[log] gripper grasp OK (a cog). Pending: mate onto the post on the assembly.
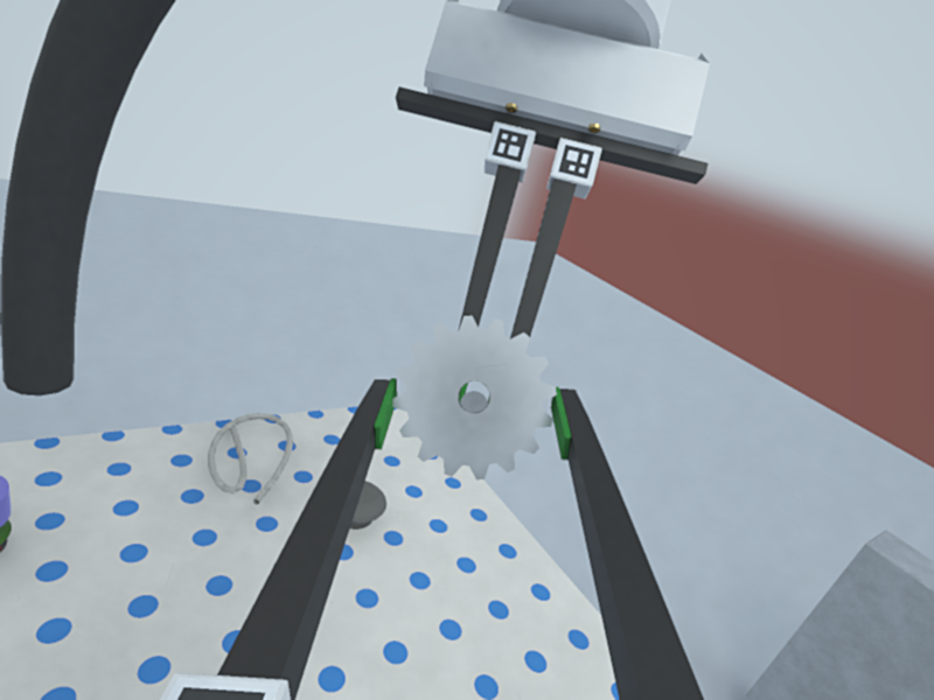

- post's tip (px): [474, 404]
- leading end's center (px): [474, 396]
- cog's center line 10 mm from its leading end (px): [474, 397]
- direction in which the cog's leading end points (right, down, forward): [0.02, 0.07, 1.00]
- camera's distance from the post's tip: 18.9 cm
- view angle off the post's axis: 2 degrees

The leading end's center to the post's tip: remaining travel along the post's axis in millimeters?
Can't tell exactly when looking along the axis: roughly 6 to 26 mm. A side view would help.
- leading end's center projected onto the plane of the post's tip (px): [474, 397]
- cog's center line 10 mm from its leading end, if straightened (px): [474, 395]

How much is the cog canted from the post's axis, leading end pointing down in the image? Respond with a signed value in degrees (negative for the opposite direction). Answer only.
-3

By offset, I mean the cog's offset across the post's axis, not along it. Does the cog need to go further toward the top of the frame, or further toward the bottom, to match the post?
Further toward the bottom

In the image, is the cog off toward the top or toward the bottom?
Top
